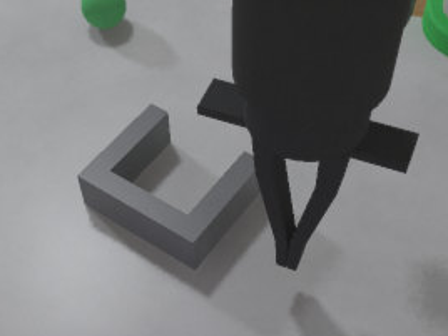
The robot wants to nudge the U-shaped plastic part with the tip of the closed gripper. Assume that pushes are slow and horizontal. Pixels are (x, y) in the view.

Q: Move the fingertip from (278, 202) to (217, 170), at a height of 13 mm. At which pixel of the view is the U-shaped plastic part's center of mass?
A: (163, 191)

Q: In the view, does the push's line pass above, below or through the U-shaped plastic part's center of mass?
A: Above it

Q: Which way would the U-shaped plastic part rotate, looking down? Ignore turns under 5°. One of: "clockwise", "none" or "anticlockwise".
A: anticlockwise
